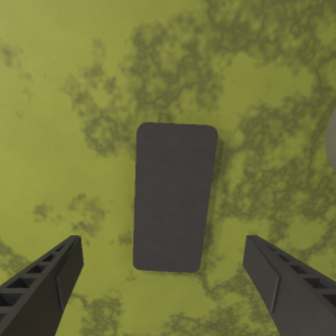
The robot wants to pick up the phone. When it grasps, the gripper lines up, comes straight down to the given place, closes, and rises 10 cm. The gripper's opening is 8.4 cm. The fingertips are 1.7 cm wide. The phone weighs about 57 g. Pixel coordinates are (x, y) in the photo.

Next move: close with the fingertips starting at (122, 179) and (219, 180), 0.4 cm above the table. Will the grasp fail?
No.
